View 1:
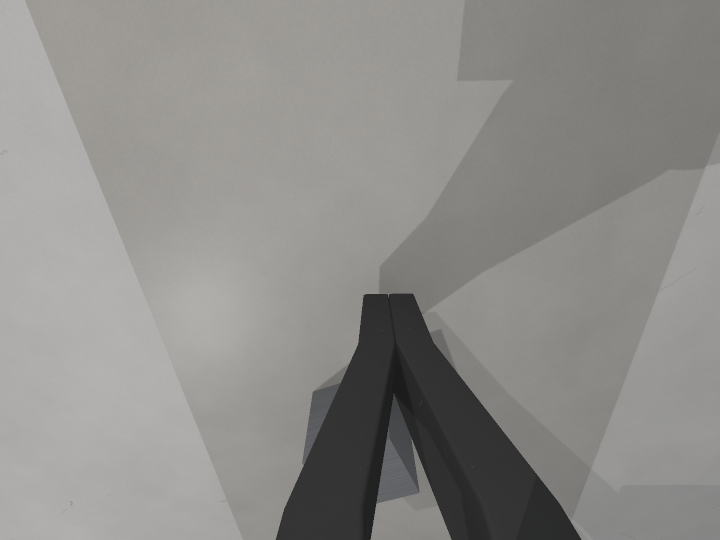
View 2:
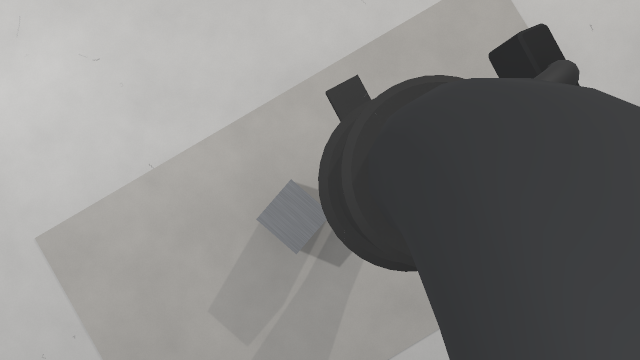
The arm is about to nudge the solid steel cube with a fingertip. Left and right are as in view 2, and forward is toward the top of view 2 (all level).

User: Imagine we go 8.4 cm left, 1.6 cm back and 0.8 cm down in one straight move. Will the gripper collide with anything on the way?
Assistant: Yes.
